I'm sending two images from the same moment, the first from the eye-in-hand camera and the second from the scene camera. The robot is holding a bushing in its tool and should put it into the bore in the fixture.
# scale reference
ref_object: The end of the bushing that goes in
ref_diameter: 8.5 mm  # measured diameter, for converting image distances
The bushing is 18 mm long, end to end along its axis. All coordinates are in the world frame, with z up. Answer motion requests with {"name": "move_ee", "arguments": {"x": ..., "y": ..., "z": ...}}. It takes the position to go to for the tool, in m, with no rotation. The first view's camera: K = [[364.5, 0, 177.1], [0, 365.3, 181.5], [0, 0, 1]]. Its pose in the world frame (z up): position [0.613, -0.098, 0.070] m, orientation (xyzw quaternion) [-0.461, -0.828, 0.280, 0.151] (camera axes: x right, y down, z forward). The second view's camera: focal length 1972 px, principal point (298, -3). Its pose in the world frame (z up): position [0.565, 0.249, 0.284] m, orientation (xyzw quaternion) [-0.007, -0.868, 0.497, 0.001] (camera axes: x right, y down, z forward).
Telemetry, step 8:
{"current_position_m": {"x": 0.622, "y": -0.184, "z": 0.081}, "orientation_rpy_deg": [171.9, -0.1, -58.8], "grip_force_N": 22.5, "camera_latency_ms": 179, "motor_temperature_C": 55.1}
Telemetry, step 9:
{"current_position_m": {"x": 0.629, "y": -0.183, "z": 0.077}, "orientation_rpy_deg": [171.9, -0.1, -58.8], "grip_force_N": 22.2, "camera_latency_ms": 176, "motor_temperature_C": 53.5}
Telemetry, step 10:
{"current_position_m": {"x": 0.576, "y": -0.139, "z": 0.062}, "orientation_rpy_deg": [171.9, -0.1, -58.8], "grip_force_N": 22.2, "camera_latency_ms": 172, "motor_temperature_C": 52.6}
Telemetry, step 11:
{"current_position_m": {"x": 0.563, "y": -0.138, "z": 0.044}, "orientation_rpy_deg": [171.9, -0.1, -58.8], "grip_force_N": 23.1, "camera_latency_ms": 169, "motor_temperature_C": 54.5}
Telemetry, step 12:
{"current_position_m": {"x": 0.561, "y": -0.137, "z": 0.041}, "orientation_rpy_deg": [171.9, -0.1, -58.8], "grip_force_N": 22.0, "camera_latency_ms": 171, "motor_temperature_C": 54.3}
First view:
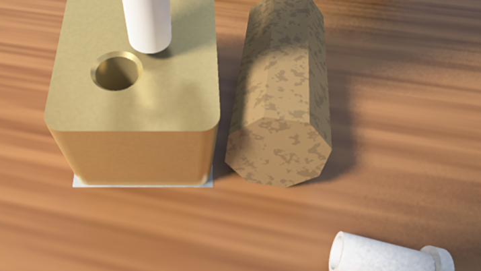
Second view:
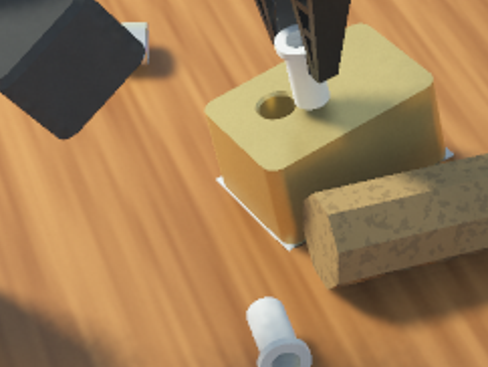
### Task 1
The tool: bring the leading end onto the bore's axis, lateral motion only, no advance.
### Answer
{"name": "move_ee", "arguments": {"x": 0.570, "y": -0.139, "z": 0.040}}
